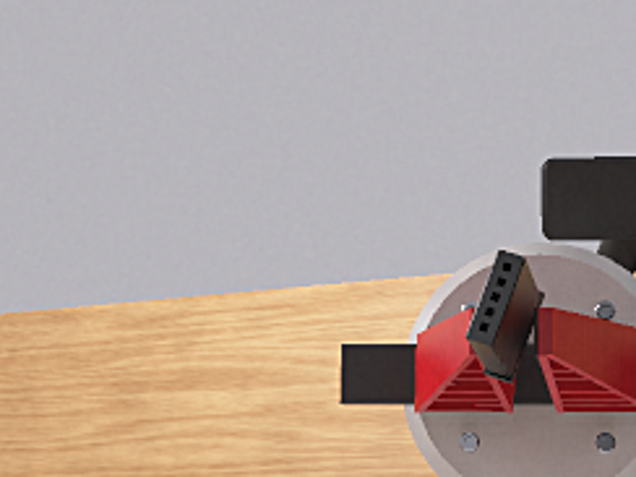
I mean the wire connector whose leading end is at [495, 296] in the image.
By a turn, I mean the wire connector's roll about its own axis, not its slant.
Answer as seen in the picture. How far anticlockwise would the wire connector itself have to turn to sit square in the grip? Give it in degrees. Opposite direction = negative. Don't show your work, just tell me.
+19
